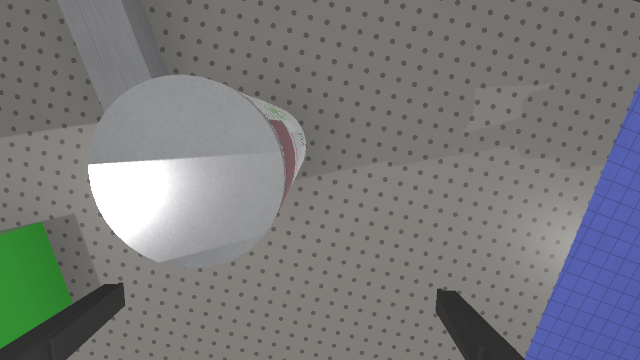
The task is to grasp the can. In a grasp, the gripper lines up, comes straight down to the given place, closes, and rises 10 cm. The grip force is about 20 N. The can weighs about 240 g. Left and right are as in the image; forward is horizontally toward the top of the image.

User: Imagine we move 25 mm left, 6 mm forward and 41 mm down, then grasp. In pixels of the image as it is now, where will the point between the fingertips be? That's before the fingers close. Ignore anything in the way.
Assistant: [228, 227]

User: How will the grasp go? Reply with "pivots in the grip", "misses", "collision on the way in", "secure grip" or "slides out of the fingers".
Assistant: slides out of the fingers
